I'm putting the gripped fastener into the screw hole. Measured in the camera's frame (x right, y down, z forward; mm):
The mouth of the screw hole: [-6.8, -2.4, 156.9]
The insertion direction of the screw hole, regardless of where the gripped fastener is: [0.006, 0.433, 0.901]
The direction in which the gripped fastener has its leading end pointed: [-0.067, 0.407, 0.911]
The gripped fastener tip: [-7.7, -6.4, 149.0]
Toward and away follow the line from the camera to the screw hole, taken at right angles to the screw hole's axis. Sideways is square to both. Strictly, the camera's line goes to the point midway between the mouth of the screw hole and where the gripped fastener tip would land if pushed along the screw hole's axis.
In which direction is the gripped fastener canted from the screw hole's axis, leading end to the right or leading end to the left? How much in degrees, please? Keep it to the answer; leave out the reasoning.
left, 4 deg
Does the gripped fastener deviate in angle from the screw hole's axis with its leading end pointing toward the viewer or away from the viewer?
away
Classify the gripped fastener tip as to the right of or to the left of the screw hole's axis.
left
